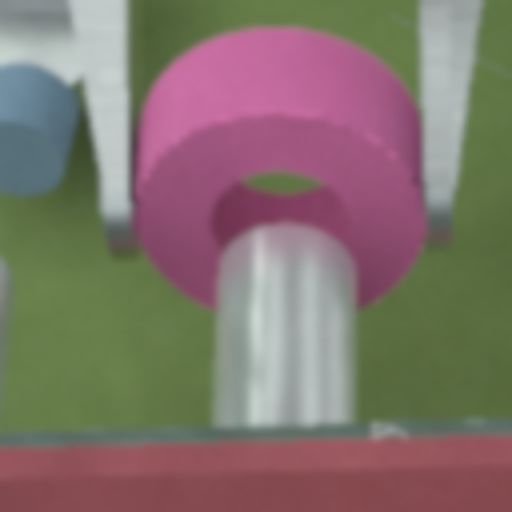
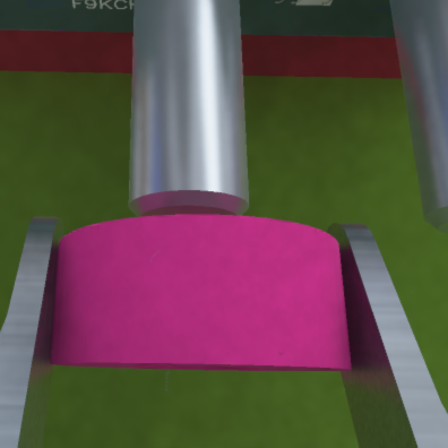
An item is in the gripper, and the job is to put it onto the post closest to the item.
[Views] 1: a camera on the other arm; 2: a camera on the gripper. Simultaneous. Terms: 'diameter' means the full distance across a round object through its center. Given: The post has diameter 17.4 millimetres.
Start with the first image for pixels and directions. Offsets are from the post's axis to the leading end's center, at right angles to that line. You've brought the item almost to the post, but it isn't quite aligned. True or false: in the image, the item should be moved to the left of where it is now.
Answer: False
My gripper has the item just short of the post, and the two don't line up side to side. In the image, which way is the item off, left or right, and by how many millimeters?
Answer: Left, 1 mm
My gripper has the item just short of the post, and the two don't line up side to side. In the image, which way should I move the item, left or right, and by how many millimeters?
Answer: Right, 1 mm
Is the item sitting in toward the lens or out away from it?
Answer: in
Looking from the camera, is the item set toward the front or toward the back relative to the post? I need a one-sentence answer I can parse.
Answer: It is set toward the front.
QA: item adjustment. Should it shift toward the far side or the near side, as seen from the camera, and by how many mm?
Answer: Far side, 2 mm
